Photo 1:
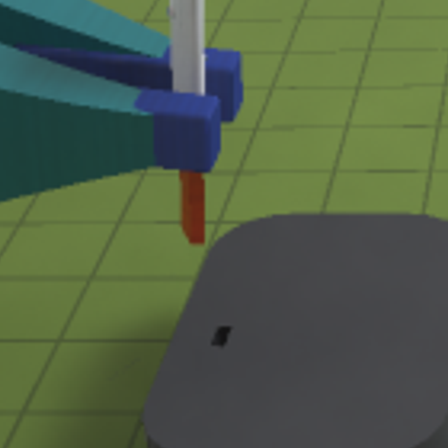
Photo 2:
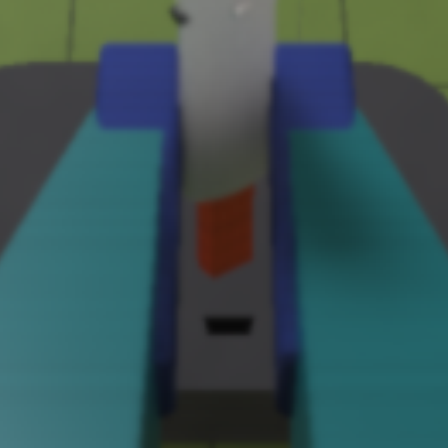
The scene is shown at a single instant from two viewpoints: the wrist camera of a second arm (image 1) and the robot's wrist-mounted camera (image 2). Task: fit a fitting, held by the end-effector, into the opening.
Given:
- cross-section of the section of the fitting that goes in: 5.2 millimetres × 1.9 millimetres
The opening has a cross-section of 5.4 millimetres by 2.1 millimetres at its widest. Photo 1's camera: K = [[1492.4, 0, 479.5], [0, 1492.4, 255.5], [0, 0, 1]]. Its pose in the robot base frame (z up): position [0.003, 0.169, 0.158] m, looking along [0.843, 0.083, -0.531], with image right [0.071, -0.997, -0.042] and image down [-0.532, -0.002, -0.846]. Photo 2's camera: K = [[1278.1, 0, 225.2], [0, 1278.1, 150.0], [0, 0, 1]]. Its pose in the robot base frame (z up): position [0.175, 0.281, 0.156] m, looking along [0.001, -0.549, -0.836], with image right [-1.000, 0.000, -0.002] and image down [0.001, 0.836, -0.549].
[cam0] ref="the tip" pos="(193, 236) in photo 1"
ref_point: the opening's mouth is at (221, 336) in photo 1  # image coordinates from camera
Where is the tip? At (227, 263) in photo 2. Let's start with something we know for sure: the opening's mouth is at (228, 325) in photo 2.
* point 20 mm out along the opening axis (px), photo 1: (201, 216)
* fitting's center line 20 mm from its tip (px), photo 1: (189, 106)
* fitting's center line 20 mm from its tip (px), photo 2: (227, 119)
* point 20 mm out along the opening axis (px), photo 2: (228, 229)
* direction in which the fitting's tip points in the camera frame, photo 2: [0.00, 0.65, 0.76]
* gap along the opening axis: 17 mm
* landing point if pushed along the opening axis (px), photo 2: (227, 340)
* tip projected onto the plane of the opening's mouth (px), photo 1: (209, 335)
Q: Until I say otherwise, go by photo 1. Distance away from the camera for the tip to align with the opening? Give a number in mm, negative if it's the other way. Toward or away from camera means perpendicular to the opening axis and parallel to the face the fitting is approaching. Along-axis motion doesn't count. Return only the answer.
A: -1
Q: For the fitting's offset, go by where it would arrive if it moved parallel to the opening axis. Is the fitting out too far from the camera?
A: Yes
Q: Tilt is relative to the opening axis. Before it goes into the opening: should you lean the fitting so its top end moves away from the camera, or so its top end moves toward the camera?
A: away
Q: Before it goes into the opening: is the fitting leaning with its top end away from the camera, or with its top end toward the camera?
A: toward
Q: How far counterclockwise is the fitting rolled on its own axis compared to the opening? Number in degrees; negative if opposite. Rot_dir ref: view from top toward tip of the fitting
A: 31
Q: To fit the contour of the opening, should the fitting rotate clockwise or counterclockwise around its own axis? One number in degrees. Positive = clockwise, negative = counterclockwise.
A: 31
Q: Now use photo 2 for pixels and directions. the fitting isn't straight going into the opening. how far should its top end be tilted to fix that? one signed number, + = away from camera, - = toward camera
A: -7°
